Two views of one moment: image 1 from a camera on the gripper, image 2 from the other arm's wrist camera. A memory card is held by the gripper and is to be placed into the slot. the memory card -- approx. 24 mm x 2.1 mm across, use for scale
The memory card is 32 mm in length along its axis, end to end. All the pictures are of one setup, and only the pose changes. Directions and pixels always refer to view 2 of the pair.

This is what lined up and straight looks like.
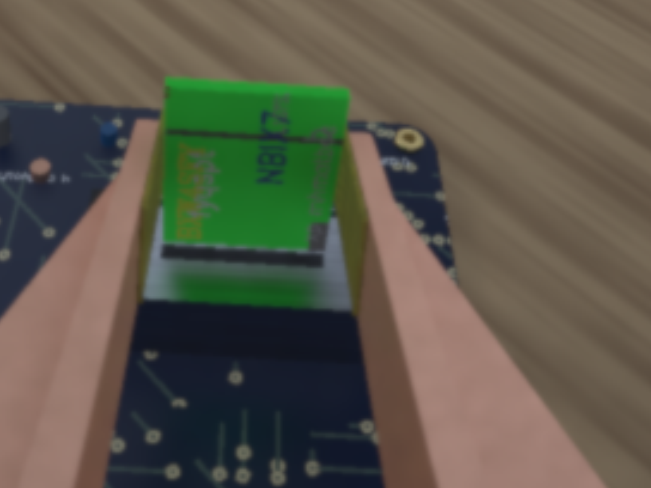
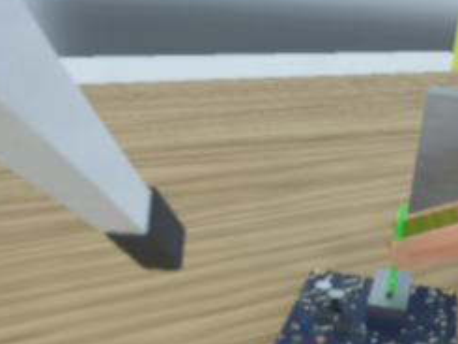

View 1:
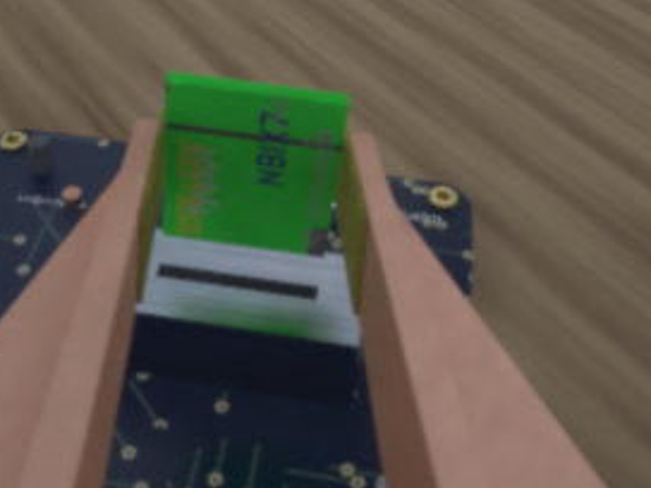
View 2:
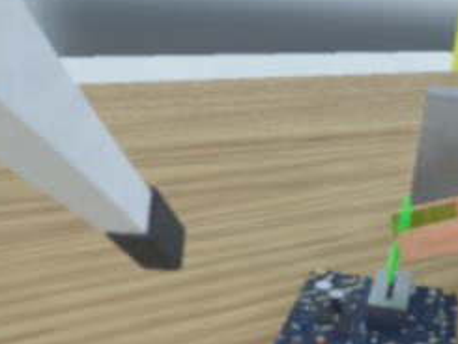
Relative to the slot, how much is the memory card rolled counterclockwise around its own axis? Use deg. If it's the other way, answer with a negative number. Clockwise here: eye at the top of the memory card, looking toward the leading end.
4.2

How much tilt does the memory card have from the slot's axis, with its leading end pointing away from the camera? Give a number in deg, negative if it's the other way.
-4.5

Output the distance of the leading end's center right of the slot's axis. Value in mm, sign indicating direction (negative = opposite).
-1.6

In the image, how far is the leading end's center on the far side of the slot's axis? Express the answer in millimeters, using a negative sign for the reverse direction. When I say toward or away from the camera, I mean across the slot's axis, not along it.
0.9

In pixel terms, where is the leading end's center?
(389, 272)

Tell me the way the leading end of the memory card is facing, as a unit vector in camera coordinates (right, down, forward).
[-0.19, 0.88, 0.44]
